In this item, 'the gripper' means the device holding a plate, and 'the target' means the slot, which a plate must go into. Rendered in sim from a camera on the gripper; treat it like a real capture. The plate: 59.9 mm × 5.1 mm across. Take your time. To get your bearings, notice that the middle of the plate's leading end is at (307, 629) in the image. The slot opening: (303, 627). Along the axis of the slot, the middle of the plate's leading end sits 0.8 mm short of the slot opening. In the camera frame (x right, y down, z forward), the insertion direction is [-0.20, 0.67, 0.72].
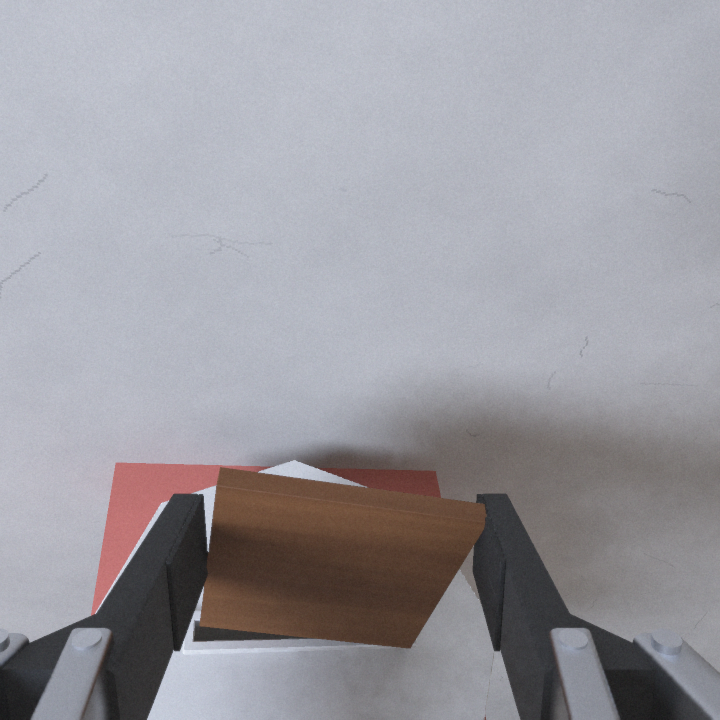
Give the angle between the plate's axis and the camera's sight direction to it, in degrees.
26.1 deg
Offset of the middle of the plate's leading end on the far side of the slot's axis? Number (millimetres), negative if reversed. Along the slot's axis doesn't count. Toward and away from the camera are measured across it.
-0.3
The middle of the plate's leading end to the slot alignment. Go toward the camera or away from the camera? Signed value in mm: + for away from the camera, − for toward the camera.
0.3
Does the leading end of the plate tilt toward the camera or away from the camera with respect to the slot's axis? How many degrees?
toward, 3.5 deg
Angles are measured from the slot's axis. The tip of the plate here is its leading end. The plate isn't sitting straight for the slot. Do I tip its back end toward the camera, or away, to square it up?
Toward
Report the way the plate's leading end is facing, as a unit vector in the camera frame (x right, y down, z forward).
[-0.21, 0.70, 0.68]
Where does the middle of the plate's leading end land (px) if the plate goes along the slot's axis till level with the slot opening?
(307, 630)
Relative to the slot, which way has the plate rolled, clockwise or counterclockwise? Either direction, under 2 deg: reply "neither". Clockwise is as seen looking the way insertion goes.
clockwise
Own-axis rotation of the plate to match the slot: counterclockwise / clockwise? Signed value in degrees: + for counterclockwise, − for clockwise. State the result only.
7.2
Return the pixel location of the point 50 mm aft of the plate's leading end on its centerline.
(341, 534)
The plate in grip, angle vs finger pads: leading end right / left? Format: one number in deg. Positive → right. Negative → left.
-12.3
